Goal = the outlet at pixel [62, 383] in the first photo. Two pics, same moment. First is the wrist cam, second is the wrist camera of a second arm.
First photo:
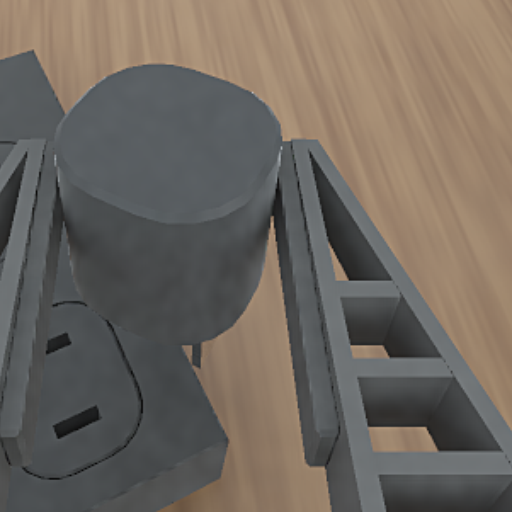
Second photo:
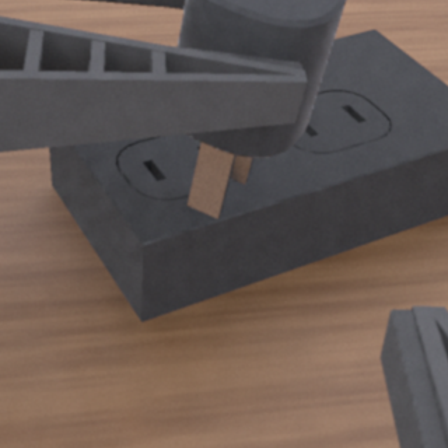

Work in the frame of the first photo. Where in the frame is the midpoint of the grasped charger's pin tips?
[168, 332]
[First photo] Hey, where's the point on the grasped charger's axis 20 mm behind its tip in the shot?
[168, 254]
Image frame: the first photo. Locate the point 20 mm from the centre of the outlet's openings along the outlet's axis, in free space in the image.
[46, 328]
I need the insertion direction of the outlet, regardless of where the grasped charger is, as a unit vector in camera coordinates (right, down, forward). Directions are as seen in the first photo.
[-0.01, 0.64, 0.76]
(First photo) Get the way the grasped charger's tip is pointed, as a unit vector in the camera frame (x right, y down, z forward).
[0.00, 0.73, 0.68]
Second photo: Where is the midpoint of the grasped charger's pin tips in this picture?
[218, 194]
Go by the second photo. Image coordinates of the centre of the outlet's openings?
[181, 162]
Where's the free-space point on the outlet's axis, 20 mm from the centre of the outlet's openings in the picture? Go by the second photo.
[186, 78]
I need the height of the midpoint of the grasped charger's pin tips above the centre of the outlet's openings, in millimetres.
4.8 mm
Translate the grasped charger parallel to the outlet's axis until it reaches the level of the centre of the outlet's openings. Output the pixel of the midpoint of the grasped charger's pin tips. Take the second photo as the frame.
[216, 213]
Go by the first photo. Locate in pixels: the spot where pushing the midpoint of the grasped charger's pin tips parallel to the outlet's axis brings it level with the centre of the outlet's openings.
[168, 345]
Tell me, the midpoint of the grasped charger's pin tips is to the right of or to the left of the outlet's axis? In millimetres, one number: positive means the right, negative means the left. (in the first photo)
17.0
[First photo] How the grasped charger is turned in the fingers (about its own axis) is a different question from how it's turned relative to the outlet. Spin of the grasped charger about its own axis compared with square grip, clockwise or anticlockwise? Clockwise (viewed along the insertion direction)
Clockwise
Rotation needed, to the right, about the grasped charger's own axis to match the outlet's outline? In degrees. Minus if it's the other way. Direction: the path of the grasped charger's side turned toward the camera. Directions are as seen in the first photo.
-36
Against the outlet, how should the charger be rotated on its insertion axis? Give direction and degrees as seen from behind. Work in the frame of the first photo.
Clockwise 36°
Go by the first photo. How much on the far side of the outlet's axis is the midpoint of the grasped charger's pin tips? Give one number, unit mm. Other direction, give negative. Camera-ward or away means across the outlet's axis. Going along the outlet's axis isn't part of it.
3.3
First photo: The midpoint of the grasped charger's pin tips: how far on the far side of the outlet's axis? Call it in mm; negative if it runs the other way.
3.3
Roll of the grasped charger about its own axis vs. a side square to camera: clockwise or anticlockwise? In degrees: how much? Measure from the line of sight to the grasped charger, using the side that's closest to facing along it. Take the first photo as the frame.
Clockwise, 29 degrees
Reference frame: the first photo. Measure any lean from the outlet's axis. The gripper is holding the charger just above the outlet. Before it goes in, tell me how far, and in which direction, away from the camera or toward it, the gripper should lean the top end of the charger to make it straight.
7 degrees, toward the camera
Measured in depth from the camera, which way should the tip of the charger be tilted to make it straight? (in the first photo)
Away from the camera
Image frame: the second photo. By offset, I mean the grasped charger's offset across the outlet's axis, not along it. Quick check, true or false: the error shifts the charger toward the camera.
True
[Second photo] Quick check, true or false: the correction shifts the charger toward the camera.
False
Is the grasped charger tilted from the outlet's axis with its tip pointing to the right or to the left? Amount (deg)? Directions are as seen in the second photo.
Left, 7 degrees
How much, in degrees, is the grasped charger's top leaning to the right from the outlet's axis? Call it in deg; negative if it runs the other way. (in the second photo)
7
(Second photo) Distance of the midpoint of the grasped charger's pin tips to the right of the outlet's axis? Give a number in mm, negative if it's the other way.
7.6
